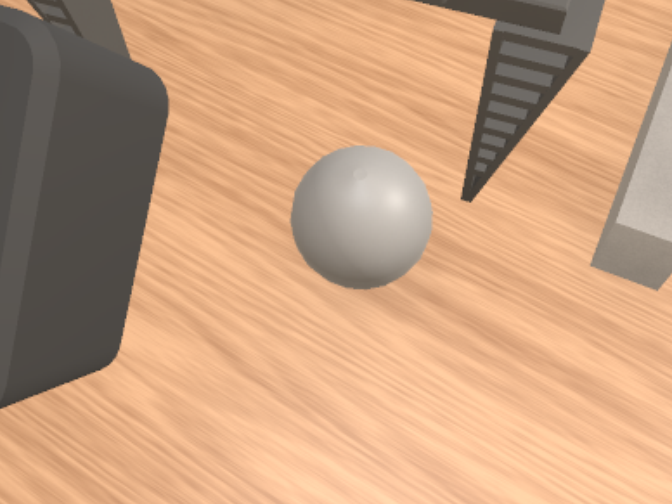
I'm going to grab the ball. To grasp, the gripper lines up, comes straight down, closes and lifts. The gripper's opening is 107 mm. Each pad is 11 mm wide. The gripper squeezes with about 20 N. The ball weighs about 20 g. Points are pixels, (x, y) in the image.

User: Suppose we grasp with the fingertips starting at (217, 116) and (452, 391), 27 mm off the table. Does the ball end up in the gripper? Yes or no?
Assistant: No
